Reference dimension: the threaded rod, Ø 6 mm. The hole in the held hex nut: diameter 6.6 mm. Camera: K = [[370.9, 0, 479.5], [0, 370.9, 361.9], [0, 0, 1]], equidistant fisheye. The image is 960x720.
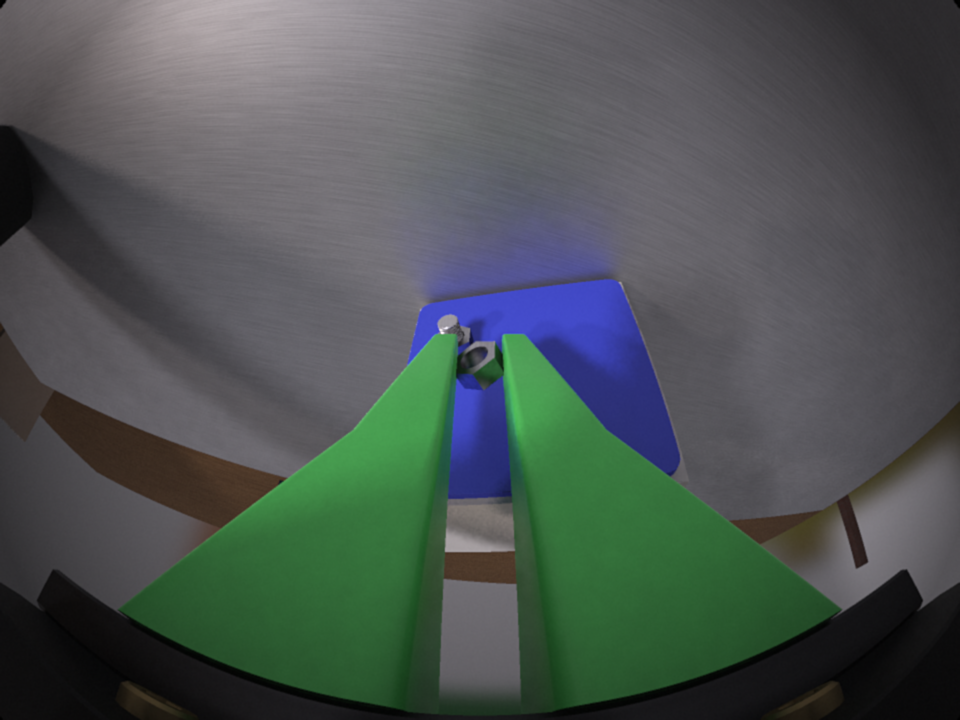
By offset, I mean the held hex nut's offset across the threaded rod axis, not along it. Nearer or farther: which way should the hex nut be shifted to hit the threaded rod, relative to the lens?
Farther
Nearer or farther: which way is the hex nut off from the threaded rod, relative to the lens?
Nearer
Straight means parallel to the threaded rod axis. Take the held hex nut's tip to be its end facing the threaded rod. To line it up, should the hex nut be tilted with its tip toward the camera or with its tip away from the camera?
Tilt it 12° with its tip away from the camera.
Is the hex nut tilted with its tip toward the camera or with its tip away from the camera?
It's tilted 12° with its tip toward the camera.
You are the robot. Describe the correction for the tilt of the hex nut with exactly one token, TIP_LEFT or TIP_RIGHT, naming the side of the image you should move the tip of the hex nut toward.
TIP_LEFT
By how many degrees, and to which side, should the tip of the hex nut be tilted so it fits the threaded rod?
13° to the left
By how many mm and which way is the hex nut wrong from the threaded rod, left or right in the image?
4.6 mm right
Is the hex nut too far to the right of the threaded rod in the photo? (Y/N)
Y
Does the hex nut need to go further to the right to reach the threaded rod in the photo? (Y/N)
N
